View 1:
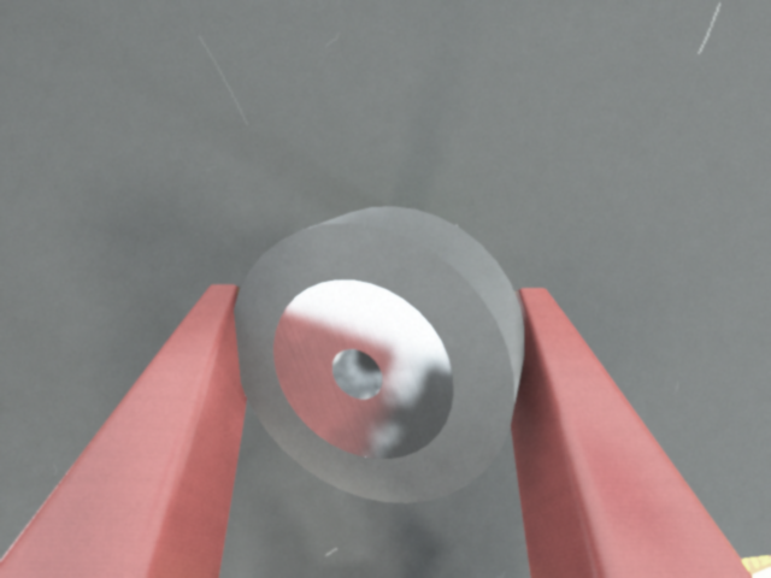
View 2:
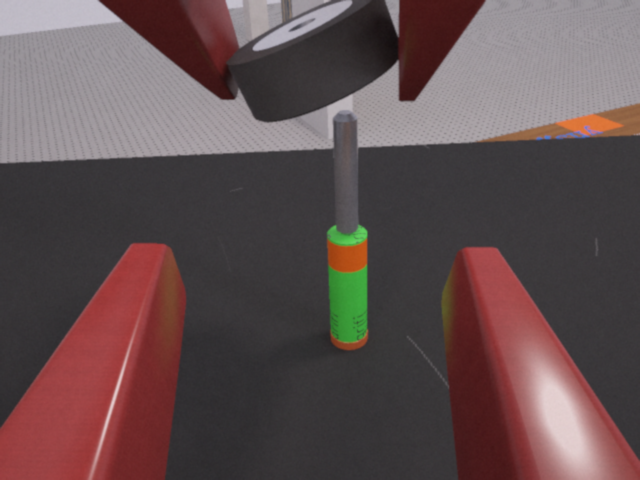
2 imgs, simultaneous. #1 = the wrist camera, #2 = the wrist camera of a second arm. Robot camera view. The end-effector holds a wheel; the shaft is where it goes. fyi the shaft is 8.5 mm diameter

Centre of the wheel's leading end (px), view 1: (395, 330)
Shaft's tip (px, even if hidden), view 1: (418, 313)
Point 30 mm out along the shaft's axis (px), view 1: (432, 376)
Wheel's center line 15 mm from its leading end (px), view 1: (367, 361)
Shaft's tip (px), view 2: (344, 112)
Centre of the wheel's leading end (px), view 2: (326, 83)
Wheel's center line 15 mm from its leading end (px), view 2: (308, 39)
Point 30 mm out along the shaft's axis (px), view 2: (343, 19)
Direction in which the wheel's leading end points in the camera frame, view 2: [0.40, 0.80, 0.45]
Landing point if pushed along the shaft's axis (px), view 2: (327, 112)
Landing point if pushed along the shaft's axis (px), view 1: (394, 313)
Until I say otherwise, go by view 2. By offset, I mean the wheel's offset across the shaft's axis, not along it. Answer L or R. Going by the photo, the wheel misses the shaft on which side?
L
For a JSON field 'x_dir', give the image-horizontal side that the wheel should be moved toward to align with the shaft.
right
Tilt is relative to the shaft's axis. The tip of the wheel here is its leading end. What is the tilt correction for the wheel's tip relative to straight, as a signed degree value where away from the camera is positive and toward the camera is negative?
+2°
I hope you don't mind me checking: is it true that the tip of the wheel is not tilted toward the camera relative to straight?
No
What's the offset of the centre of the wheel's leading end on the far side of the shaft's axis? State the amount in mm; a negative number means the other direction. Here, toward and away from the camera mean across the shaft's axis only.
0.5
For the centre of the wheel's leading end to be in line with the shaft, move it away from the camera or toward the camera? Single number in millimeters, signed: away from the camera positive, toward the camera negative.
-0.5
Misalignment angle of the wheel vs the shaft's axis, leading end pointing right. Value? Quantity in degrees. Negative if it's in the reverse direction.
22
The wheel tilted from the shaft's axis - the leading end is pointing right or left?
Right
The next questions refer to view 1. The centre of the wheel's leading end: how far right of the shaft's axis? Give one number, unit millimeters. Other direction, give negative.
-5.8
